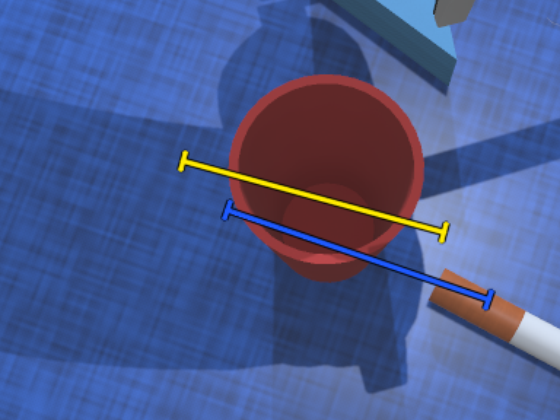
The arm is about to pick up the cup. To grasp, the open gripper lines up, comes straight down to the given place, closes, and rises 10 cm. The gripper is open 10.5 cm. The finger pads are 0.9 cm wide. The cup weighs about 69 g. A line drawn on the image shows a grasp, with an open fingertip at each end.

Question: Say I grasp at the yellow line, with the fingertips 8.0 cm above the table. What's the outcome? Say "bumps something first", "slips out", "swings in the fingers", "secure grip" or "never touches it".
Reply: secure grip
